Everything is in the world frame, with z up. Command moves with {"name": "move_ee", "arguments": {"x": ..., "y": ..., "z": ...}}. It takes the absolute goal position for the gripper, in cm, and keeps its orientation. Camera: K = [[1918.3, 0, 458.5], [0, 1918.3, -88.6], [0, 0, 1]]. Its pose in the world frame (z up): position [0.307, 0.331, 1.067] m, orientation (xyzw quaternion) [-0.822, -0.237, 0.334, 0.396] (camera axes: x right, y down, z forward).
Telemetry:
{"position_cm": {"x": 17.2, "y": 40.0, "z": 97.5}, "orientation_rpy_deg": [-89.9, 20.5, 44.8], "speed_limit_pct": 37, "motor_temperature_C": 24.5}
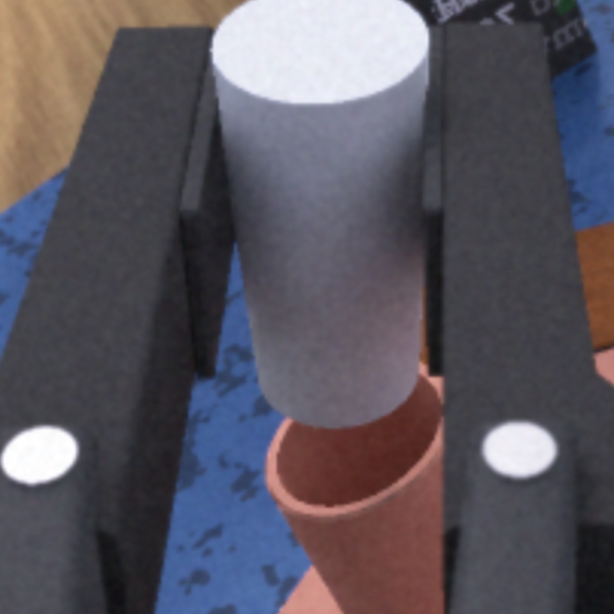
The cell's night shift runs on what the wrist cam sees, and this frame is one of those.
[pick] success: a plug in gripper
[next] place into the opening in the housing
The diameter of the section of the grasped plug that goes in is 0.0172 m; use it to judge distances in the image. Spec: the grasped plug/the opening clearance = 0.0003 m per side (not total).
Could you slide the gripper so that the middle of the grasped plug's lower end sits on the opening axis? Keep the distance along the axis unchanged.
{"name": "move_ee", "arguments": {"x": 16.7, "y": 40.1, "z": 97.5}}
